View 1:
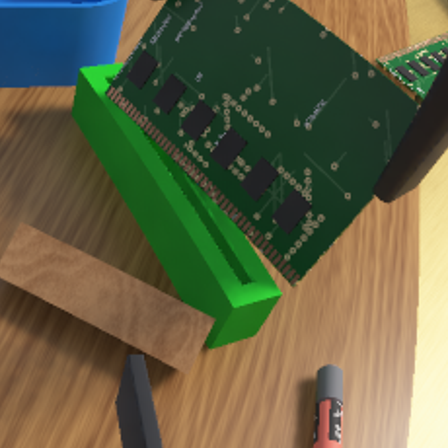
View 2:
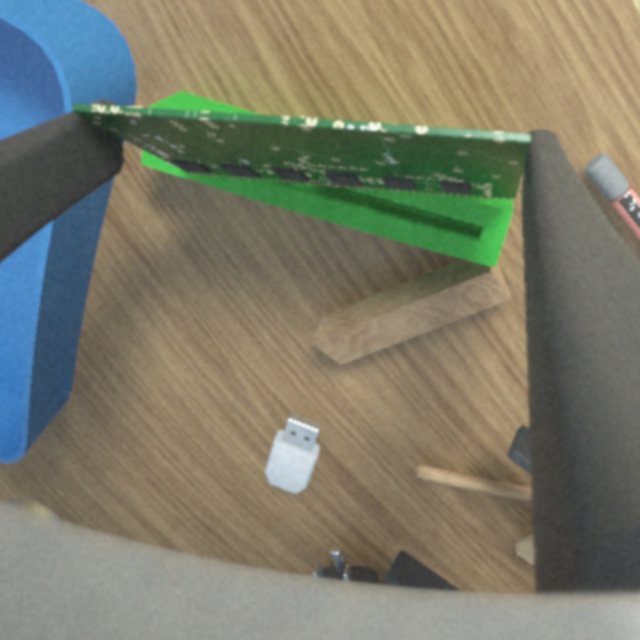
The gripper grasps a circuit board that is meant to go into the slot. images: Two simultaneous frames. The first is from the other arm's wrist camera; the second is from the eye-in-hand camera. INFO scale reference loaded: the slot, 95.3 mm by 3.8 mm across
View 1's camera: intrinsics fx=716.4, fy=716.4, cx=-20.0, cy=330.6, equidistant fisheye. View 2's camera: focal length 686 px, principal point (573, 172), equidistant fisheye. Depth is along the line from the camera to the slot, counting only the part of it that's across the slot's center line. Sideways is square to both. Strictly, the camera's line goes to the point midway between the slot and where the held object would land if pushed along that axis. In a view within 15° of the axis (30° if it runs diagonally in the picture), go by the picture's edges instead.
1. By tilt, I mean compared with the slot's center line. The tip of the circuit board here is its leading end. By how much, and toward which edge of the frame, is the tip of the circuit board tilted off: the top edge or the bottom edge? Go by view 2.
29° toward the bottom edge

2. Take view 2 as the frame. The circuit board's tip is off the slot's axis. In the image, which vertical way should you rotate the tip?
Up

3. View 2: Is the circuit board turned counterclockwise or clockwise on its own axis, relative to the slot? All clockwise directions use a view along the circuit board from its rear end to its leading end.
Counterclockwise

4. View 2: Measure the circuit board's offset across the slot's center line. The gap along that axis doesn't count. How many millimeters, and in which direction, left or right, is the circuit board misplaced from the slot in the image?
9 mm, right
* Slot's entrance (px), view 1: (172, 165)
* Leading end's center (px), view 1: (193, 180)
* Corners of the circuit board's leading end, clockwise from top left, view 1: (108, 97), (111, 98), (289, 281), (287, 281)
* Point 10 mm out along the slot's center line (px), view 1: (180, 142)
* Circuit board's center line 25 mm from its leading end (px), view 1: (241, 118)
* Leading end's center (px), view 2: (344, 184)
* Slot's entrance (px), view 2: (314, 186)
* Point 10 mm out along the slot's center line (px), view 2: (304, 199)
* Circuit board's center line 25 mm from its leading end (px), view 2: (323, 164)
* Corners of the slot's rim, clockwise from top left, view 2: (164, 134), (482, 226), (478, 239), (163, 147)
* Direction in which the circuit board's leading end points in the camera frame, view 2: [-0.13, 0.20, 0.97]
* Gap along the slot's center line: 1 mm
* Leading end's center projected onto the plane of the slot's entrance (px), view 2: (344, 183)
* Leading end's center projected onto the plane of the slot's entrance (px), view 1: (193, 181)

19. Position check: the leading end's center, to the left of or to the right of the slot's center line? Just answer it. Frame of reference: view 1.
Right

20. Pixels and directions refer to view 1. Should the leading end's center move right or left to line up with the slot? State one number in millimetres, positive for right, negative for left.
-8
